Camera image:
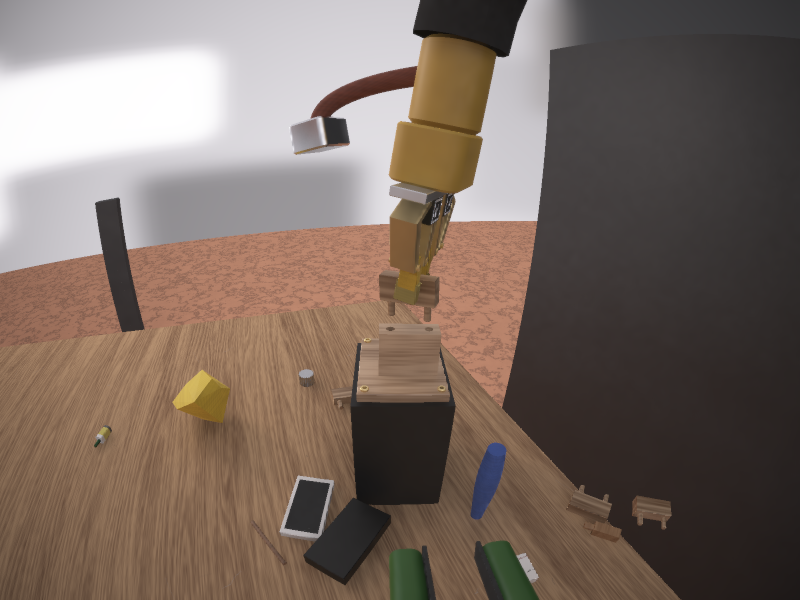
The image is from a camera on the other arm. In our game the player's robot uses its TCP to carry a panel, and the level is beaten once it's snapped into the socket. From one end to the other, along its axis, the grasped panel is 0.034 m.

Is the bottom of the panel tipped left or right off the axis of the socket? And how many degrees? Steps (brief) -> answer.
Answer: Bottom at [409, 317]
10 mm back along its center line: [409, 305]
If it were straight, that would be at [409, 305]
The difference has a component of 0.7 px left
At about 1.36 px/mm, that's 0.7 / 1.36 = 0.5 mm
Its back end leans asin(0.5 / 10) = 3° that way, so its bottom points right
Answer: right, 3°
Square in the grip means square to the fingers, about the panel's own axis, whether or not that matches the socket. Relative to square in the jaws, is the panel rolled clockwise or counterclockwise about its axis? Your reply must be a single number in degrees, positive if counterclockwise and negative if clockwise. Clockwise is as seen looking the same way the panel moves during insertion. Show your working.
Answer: Across its bottom, its midline runs from [388, 314] to [430, 321]
Square in the fingers, that would run from [388, 314] to [430, 321]
So it's rolled about 0°
Answer: 0
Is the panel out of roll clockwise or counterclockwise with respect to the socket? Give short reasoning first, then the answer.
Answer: Across its bottom, its midline runs from [388, 314] to [430, 321]
Matched to the socket, that would run from [386, 318] to [431, 316]
So it's rolled about 24° clockwise
Answer: clockwise
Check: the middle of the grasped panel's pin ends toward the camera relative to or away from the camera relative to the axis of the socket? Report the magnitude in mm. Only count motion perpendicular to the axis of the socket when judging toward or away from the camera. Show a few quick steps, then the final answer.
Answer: Bottom at [409, 317], socket at [409, 329]
Gap along the axis ≈ 6.4 mm
Pushed straight in, it lands at [408, 325]
Its miss has a component of 3.7 px away from the camera
Scale that way ≈ 0.62 px/mm
Offset = 3.7 / 0.62 = 6.0 mm
Answer: away, 6.0 mm
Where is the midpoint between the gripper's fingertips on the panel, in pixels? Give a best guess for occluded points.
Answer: [410, 294]
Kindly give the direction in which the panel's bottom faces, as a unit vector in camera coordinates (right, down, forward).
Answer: [0.02, 0.91, 0.41]
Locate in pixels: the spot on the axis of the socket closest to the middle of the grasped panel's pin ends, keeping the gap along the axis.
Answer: [410, 321]
